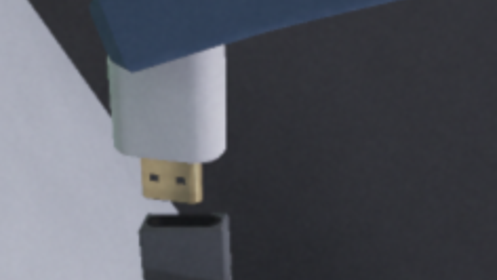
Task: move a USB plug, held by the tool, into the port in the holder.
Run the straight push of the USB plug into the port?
Not yet. Turn the USB plug 11° counterclockwise, as seen from its back end. Shift the USB plug 1.4 mm right and 1.0 mm away from the camera. Then guide it straight in.
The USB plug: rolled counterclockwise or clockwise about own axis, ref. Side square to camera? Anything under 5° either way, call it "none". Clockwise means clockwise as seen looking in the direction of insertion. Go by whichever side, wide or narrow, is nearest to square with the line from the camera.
clockwise
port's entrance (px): [183, 220]
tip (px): [172, 198]
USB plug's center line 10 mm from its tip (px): [169, 128]
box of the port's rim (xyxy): [151, 216, 215, 225]
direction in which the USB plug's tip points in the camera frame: [-0.04, 0.91, 0.41]
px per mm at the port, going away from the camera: 3.0
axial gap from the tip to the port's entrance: 3.9 mm
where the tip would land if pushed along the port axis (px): [174, 224]
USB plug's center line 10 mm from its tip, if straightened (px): [166, 128]
